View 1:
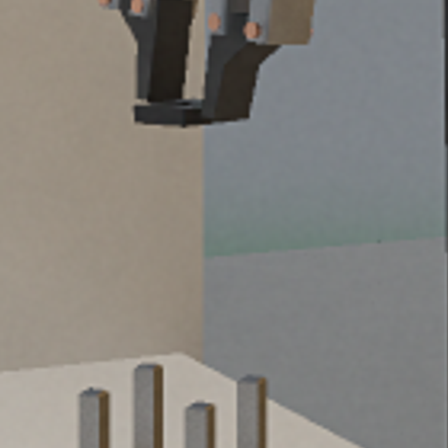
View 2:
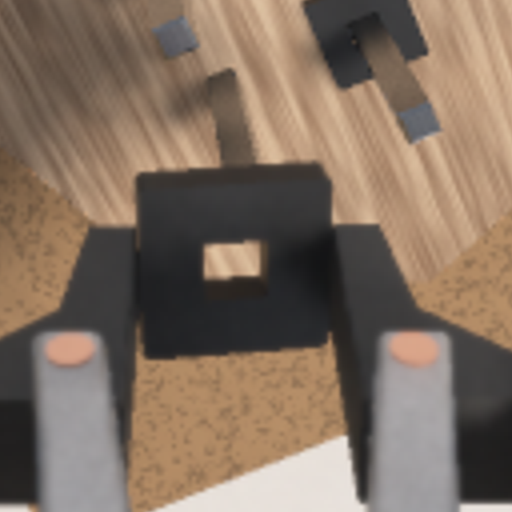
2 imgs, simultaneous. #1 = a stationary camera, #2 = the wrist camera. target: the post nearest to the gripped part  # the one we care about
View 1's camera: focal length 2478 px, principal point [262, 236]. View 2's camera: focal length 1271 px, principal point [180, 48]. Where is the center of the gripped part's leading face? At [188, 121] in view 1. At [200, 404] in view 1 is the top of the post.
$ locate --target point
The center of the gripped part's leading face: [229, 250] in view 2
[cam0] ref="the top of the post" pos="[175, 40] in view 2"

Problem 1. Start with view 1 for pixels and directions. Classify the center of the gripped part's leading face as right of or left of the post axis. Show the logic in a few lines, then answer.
Leading end at [188, 121], post at [200, 404]
Gap along the axis ≈ 80.0 mm
Pushed straight on, it lands at [188, 403]
Its miss has a component of 12.7 px left
Scale that way ≈ 3.57 px/mm
Offset = 12.7 / 3.57 = 3.6 mm
Final answer: Left
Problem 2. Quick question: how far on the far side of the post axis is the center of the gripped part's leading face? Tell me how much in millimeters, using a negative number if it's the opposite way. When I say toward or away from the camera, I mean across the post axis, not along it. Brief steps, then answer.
View 1: leading end at [188, 121], post at [200, 404]
View 2: leading end at [229, 250], post at [175, 40]
Let g be the gap along the axis, d the offset away from view 1's camera, and s the offset to the right in view 1
s ≈ -3.6 mm
In view 1 it looks 77.5 mm out along the axis: 0.97 g + 0.26 d = 77.5
In view 2 it looks 3.1 mm across the axis (right is positive): 0.68 d - 0.73 s = 3.1
Solving: g = 79.7 mm, d = 0.7 mm
Final answer: 0.7
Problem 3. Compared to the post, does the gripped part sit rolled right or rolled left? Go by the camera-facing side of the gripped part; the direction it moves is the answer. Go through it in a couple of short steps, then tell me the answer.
Across its leading end, its midline runs from [158, 125] to [219, 117]
Matched to the post, that would run from [170, 126] to [206, 117]
So it's rolled about 23° left
Final answer: Left
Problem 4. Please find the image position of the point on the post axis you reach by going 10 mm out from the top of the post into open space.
[200, 369]
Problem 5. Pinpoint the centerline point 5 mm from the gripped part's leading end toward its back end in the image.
[188, 103]
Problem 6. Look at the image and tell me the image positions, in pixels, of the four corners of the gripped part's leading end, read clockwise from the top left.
[132, 123], [193, 115], [245, 119], [184, 127]
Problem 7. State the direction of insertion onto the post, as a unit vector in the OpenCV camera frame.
[-0.01, 0.98, 0.19]
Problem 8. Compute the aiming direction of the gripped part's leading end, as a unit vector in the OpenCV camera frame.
[0.04, 0.99, 0.15]
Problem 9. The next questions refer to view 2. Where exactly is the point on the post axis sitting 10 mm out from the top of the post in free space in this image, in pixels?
[177, 60]
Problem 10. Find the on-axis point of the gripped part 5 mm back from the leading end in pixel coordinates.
[236, 271]
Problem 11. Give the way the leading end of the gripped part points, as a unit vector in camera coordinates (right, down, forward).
[-0.11, -0.34, 0.94]
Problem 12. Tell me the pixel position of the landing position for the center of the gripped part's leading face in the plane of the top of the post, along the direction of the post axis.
[191, 27]
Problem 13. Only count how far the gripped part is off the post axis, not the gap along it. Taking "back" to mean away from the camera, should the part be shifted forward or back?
back
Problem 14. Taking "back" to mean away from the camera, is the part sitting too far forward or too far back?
too far forward
